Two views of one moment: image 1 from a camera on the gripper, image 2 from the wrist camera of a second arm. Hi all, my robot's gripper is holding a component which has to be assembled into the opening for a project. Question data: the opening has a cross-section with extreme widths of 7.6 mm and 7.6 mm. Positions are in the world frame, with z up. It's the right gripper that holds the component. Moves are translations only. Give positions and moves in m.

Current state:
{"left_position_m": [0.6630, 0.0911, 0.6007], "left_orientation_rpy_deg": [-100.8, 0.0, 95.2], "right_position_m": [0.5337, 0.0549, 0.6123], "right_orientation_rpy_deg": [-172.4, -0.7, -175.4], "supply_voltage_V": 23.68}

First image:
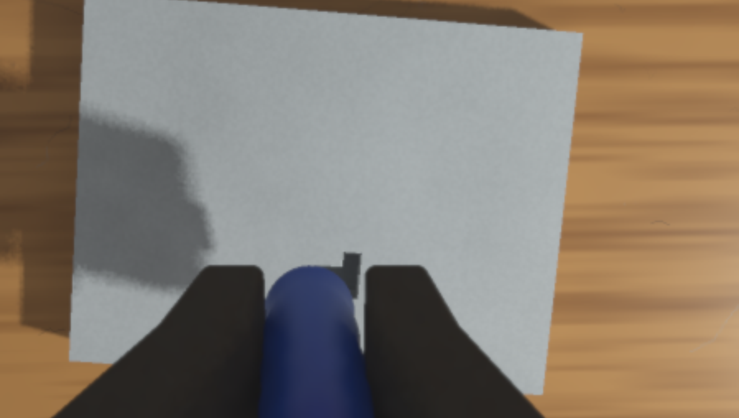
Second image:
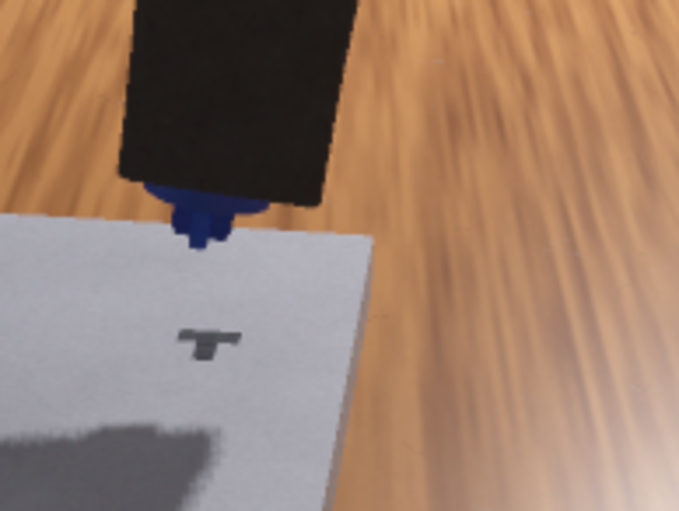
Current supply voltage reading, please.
23.68 V
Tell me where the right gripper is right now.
[0.5337, 0.0549, 0.6123]
